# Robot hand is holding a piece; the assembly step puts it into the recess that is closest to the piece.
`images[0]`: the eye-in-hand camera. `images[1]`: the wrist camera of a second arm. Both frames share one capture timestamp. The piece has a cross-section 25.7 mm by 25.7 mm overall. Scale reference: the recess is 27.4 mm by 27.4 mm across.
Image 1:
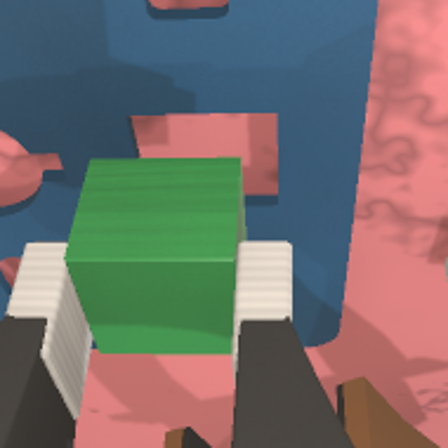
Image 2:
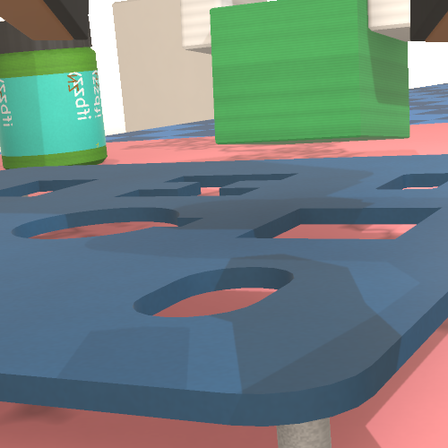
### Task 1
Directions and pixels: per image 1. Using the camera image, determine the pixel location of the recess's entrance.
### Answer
(207, 163)

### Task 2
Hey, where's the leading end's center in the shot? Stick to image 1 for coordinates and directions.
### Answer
(173, 210)

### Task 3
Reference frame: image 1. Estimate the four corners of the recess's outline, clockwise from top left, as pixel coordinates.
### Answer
(126, 116), (277, 112), (278, 205), (148, 207)

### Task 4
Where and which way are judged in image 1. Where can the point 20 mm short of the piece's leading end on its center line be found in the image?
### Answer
(161, 300)

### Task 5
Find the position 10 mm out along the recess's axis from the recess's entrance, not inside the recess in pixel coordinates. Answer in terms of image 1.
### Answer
(204, 204)

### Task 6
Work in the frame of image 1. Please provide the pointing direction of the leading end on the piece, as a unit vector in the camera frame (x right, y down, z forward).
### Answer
[-0.02, -0.74, 0.67]

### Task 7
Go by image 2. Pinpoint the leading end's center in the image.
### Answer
(316, 141)

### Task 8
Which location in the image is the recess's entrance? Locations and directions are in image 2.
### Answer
(342, 222)

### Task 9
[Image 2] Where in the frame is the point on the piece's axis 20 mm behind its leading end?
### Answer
(312, 23)

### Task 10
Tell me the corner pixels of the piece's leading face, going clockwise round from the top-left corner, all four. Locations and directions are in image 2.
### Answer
(215, 144), (360, 137), (410, 138), (279, 144)

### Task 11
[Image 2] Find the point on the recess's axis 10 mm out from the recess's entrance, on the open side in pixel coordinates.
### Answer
(338, 163)

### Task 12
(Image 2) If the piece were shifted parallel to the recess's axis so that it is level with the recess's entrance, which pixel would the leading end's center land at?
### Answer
(321, 218)

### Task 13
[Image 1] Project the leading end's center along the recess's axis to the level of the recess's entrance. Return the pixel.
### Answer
(179, 153)

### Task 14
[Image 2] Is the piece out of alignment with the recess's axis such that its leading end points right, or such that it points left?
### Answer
left

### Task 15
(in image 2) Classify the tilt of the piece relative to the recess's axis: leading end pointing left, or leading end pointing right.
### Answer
left

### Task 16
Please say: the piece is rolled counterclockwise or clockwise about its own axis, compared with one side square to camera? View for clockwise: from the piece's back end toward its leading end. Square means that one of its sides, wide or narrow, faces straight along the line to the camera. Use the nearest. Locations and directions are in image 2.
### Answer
clockwise

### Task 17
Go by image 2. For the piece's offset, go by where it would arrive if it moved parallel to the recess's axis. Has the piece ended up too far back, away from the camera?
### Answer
Yes

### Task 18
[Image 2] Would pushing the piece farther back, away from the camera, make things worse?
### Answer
Yes

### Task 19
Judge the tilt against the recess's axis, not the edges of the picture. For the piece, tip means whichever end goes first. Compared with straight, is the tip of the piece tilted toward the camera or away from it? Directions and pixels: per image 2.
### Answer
The tip is tilted 7° toward the camera.

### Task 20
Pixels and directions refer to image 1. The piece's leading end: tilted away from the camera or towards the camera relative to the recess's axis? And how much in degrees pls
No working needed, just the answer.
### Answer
away, 7 degrees

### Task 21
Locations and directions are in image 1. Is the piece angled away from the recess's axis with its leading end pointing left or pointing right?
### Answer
right

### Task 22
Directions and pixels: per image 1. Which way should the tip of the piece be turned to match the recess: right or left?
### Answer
Left
